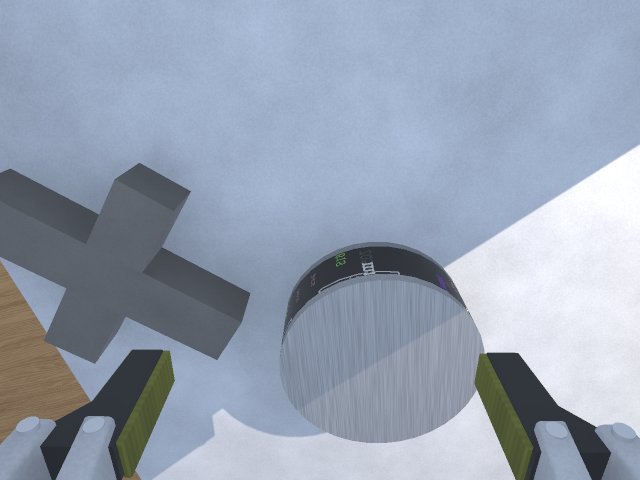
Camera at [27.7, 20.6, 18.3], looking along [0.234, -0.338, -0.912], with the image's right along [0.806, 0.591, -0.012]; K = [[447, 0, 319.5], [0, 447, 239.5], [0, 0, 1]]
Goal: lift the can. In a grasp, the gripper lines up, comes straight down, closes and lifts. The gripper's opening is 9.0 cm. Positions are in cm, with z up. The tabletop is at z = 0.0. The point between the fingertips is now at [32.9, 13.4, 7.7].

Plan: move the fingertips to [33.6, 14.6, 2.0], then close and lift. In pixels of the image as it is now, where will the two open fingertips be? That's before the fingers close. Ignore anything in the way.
[245, 260] and [465, 261]

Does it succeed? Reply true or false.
false

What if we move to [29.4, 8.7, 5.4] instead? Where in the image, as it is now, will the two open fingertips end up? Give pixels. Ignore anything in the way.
[43, 358] and [291, 360]

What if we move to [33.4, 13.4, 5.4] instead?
[205, 327] and [465, 329]

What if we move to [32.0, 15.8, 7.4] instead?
[189, 285] and [510, 287]

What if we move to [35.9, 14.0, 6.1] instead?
[270, 363] and [535, 366]

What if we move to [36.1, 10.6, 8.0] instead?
[215, 470] and [489, 474]

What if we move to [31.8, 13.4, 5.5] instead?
[162, 304] and [430, 306]

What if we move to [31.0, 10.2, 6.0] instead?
[94, 363] and [354, 366]
